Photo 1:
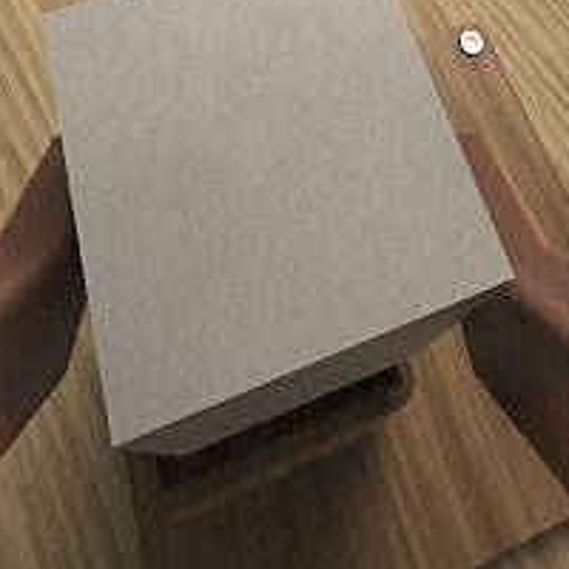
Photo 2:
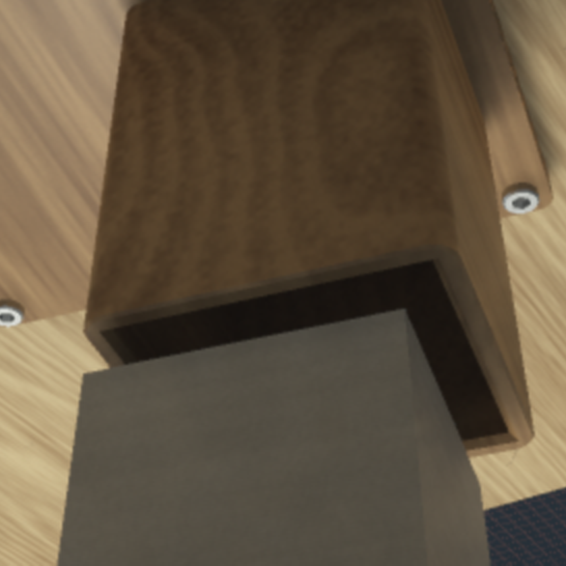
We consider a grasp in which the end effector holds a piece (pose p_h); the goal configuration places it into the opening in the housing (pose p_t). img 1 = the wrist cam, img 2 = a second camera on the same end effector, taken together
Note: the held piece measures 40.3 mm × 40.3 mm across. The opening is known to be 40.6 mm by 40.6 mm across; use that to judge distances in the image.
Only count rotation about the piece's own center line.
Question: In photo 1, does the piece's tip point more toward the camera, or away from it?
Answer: Away
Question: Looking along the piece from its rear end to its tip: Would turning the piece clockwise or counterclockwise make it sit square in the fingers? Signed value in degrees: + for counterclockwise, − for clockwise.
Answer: -18.3
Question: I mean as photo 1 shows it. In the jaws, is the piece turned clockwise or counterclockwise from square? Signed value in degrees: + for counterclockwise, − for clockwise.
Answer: 18.3
